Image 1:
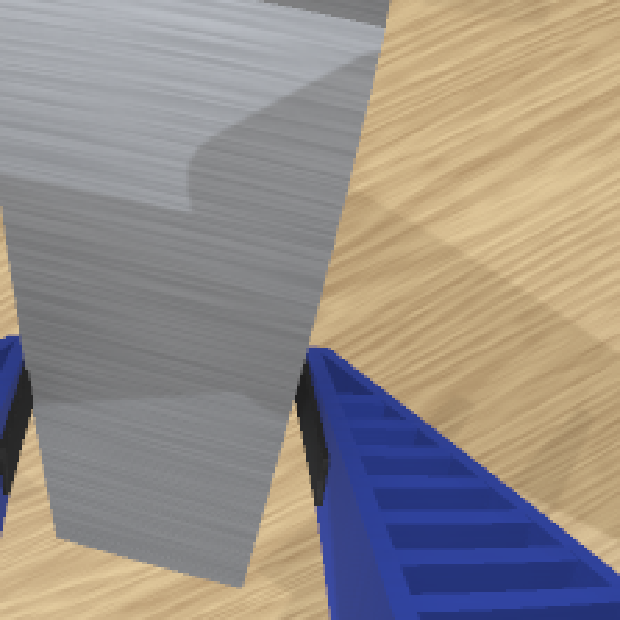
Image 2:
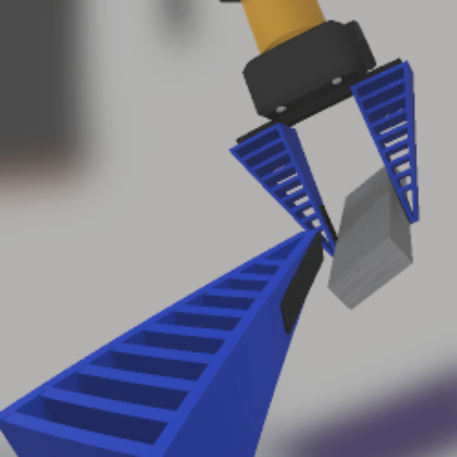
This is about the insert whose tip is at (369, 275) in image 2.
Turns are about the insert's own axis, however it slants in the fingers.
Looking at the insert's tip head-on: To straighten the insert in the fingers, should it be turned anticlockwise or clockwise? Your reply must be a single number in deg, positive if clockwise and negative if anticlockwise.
14

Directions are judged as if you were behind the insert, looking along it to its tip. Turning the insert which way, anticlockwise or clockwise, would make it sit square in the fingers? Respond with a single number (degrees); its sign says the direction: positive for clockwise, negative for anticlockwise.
-14

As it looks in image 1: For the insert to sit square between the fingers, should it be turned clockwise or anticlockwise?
anticlockwise

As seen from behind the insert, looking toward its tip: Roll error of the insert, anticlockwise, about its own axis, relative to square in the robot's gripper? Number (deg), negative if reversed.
-14
